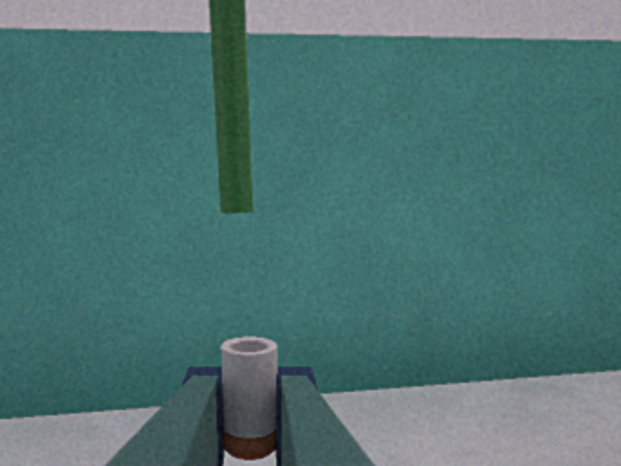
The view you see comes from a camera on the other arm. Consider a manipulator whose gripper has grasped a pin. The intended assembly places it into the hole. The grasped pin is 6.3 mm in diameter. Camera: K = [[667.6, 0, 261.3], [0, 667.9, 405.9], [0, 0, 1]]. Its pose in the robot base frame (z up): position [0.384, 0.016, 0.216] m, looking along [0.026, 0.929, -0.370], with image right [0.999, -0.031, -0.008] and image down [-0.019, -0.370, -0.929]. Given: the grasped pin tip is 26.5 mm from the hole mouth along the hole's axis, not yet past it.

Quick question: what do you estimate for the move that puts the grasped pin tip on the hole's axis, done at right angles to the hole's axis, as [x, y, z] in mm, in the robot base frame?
[2.1, 0.3, 0.0]
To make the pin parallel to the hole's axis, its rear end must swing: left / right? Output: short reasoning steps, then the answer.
Tip at [236, 212]
30 mm back along its center line: [228, 30]
If it were straight, that would be at [234, 29]
The difference has a component of 5.7 px left
At about 5.87 px/mm, that's 5.7 / 5.87 = 1.0 mm
Its rear end leans asin(1.0 / 30) = 2° that way, so its tip points right
Final answer: right
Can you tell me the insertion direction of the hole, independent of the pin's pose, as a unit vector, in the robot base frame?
[-0.01, 0.04, -1.00]
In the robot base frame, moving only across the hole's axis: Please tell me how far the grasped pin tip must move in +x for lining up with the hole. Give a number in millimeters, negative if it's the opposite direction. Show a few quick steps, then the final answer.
Move right ≈ 2.1 mm, along [1.00, 0.00, -0.01]
Move away from the camera ≈ 0.4 mm, along [0.00, 1.00, 0.04]
x: 2.1 × 1.0 + 0.4 × 0.0 = 2.1 mm
Final answer: 2.1
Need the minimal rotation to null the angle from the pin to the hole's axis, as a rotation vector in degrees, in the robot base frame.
[3, 2, 0]
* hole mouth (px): [249, 345]
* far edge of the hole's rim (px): [249, 339]
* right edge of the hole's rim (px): [268, 345]
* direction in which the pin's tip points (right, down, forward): [0.03, 0.93, 0.36]
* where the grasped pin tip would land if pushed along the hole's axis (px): [238, 346]
